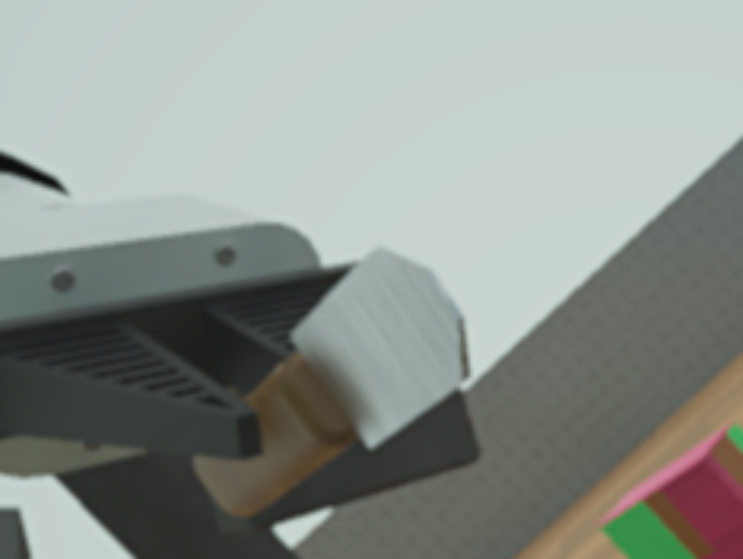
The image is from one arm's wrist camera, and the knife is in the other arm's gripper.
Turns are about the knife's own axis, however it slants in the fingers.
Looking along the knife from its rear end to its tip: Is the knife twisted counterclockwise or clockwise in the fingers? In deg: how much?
Clockwise, 16°

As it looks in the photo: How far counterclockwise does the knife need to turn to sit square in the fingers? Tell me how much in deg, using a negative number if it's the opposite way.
-16

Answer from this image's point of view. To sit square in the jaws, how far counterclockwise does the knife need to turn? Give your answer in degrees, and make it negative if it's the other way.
-16
